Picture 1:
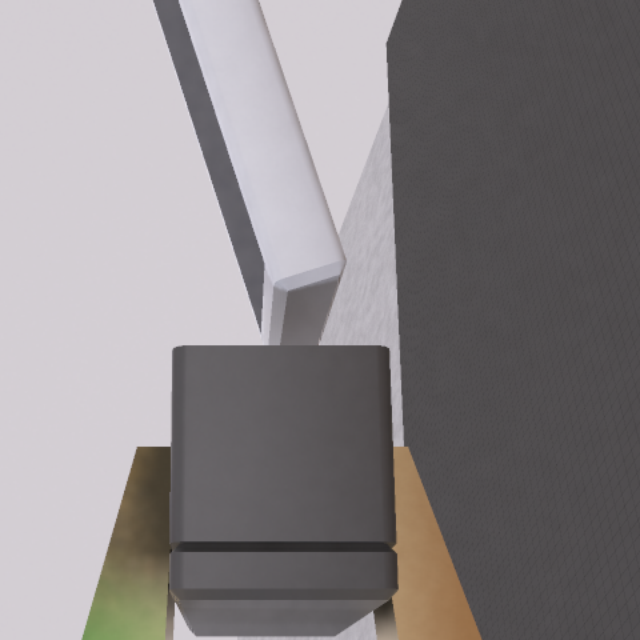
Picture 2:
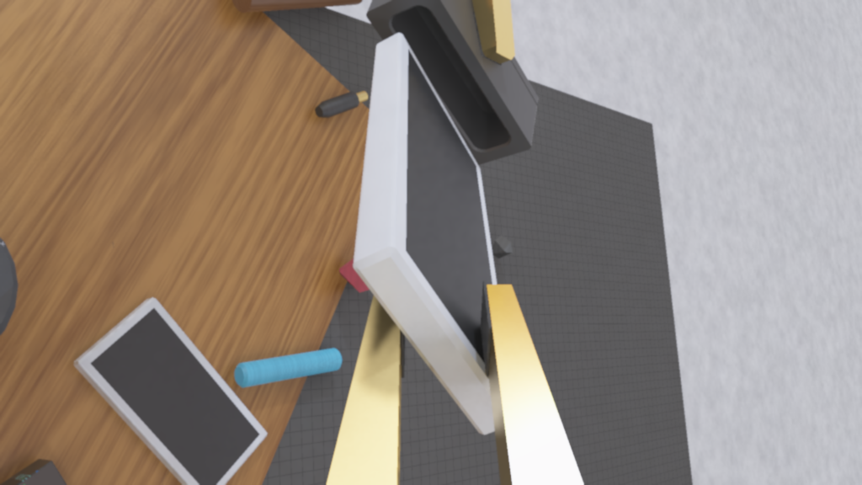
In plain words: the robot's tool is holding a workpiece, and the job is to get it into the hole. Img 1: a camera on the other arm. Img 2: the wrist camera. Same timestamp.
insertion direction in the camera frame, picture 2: [0.18, -0.76, 0.63]
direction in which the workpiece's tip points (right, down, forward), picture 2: [-0.02, -0.58, 0.81]

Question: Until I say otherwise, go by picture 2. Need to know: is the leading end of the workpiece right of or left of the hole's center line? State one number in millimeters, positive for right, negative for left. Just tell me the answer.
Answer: -5.2
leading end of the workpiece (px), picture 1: [303, 325]

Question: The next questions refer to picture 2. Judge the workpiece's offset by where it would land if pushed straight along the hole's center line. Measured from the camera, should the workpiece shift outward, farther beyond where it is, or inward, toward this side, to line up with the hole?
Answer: Inward

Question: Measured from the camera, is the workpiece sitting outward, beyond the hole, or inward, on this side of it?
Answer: Outward
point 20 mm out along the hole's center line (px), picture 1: [269, 290]

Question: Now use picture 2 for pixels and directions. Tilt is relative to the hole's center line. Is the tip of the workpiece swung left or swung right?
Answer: It's swung left.

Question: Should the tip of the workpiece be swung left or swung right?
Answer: It should be swung right.
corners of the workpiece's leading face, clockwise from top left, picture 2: [380, 45], [399, 35], [476, 167], [458, 175]

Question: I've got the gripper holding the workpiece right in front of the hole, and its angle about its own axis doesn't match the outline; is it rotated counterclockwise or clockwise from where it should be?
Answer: It's rotated 2.0° clockwise from where it should be.

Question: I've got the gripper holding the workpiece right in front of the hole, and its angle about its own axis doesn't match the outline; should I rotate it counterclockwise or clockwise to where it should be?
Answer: Rotate it 2.0° counterclockwise.
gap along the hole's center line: 13.7 mm

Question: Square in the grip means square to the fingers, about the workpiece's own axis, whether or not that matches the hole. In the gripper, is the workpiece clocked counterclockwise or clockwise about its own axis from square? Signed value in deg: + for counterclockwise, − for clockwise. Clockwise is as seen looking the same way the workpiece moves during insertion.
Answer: +28.6
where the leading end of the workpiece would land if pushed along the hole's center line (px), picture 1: [305, 415]
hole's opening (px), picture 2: [453, 84]
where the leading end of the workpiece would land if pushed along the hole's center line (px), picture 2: [438, 84]
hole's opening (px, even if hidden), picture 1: [270, 419]
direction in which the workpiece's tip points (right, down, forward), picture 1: [0.30, 0.94, -0.14]

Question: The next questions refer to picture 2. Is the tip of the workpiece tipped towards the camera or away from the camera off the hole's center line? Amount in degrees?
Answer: away, 16.7°
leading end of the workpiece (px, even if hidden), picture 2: [430, 109]

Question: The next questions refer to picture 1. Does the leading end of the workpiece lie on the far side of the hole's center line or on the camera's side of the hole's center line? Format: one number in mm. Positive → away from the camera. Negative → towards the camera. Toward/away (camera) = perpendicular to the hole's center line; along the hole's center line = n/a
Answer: -2.0

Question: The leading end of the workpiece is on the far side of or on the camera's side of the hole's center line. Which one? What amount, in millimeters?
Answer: camera's side, 2.0 mm
